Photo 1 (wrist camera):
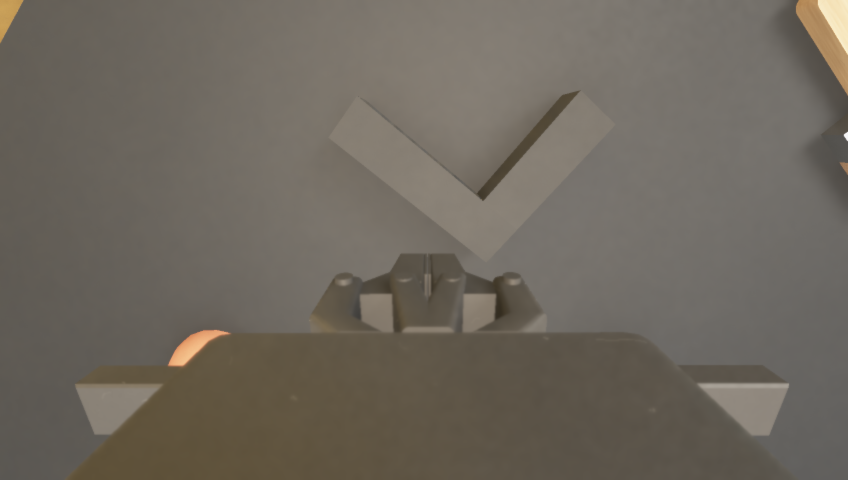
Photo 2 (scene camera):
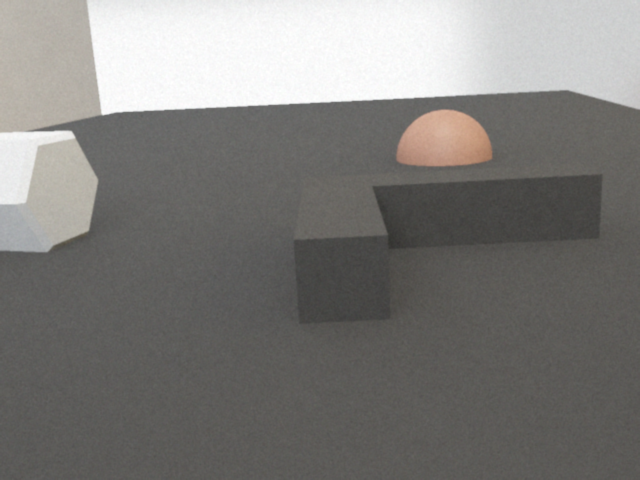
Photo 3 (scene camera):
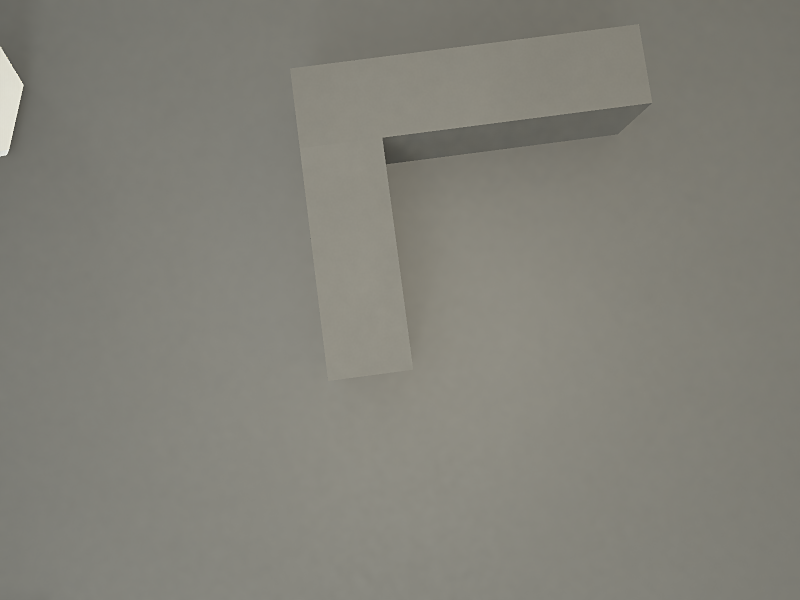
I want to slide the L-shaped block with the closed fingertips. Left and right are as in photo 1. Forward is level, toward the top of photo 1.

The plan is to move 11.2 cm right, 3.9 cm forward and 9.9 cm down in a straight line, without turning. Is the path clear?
Yes.
